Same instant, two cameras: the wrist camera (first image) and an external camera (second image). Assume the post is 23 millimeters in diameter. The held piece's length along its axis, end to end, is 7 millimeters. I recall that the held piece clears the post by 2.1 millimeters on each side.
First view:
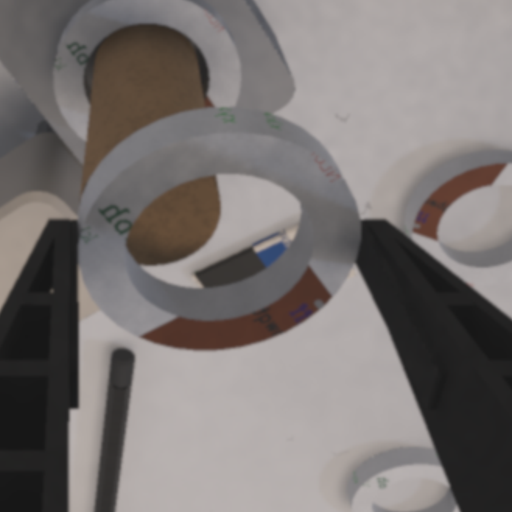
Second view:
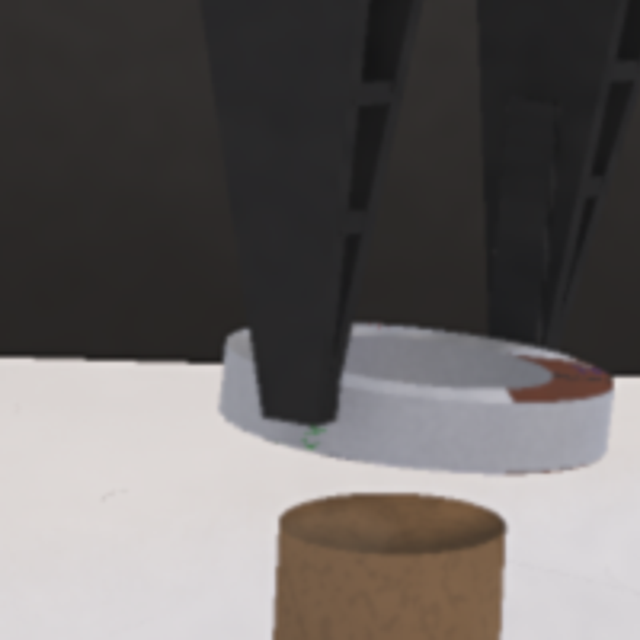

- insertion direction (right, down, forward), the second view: [-0.05, 1.00, -0.02]

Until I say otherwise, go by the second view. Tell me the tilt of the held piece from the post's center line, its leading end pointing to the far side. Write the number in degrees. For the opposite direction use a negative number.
-3
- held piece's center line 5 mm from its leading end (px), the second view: (419, 381)

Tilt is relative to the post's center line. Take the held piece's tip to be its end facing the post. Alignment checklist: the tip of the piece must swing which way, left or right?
right

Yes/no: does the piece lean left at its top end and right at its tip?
no
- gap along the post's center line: 7 mm
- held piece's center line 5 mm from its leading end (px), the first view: (216, 242)
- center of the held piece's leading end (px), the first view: (210, 221)
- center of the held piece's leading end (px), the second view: (413, 430)
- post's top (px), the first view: (149, 210)
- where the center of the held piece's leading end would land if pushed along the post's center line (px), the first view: (206, 195)

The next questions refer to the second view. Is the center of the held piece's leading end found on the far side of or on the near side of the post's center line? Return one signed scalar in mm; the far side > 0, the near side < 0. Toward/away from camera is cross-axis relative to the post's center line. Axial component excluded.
9

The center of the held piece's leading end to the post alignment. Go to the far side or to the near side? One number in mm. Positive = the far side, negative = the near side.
-9
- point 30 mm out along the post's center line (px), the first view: (153, 345)
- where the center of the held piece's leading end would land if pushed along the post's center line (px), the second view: (409, 497)
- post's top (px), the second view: (392, 522)
